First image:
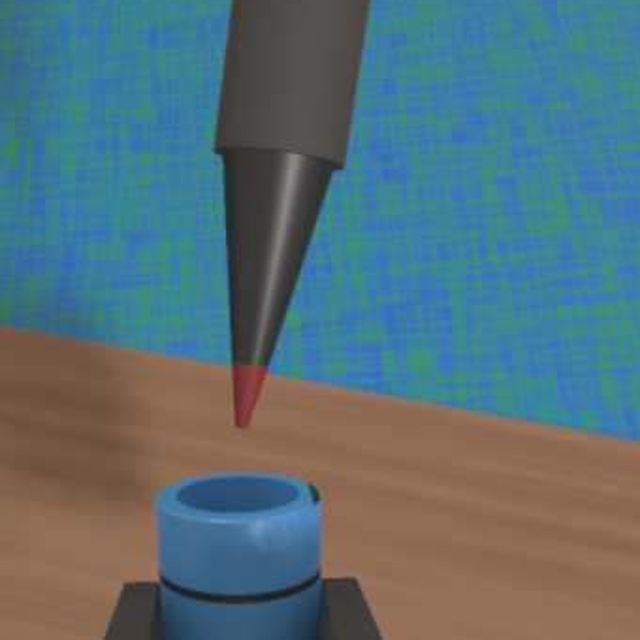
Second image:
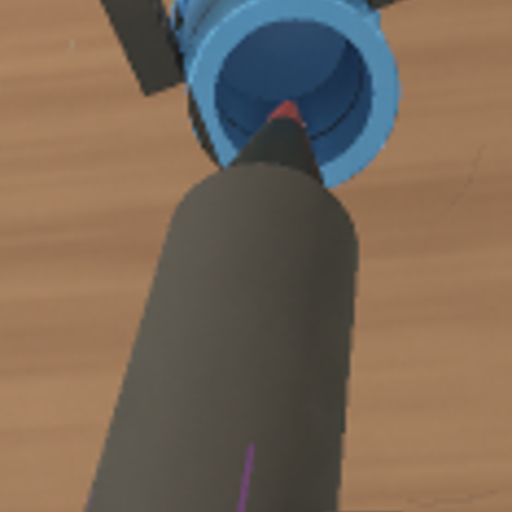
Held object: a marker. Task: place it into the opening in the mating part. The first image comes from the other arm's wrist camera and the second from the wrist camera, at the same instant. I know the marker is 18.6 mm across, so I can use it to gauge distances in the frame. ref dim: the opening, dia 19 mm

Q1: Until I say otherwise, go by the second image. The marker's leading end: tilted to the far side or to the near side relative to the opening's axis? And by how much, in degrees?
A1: Near side, 3°

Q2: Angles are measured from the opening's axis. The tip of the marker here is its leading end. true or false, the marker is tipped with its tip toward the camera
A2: true

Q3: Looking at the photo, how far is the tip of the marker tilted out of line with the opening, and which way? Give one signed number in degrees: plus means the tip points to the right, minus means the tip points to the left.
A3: 9°

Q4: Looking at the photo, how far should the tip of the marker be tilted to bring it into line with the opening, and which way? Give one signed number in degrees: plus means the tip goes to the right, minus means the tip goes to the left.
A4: -9°

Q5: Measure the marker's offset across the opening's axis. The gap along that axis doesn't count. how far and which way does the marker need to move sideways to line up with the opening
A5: 0.9 mm right

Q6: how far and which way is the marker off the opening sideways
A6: 0.9 mm left

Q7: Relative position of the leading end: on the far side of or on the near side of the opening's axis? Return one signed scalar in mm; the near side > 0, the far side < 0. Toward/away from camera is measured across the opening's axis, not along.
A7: 1.8

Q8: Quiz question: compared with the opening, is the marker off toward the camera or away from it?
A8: Toward it

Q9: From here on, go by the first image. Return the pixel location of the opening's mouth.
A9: (237, 493)

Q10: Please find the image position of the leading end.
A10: (241, 427)

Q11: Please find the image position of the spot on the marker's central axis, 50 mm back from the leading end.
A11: (290, 72)

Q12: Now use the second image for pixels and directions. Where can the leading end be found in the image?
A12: (288, 108)

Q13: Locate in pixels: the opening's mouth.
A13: (293, 96)

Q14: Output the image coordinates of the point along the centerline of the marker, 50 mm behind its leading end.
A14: (251, 305)

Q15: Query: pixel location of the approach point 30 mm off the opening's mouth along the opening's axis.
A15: (314, 172)

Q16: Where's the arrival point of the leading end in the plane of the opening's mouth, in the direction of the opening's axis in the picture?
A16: (282, 83)

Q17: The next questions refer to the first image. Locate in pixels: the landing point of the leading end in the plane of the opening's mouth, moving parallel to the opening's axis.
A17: (243, 497)
